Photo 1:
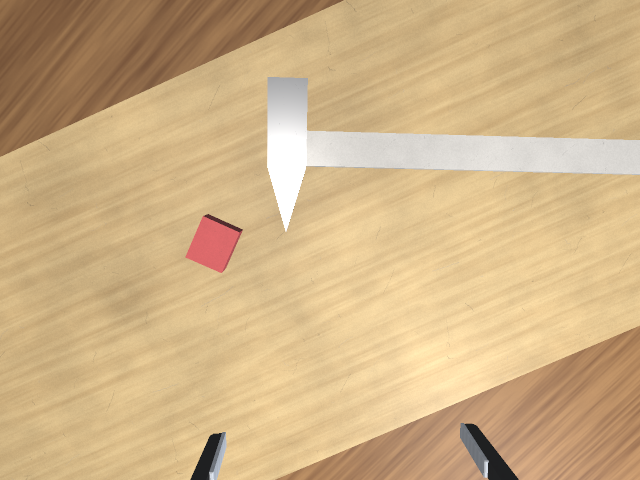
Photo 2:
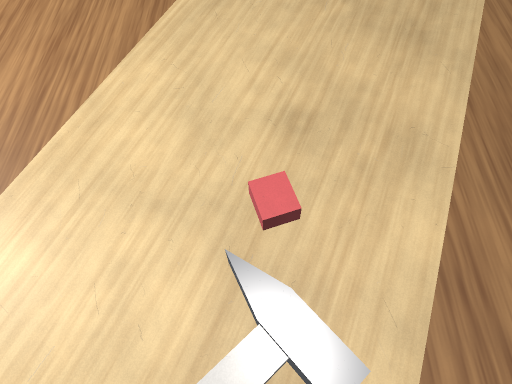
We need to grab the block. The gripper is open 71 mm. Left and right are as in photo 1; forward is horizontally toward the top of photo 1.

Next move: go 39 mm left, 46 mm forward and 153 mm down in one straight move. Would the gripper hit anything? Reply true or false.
true
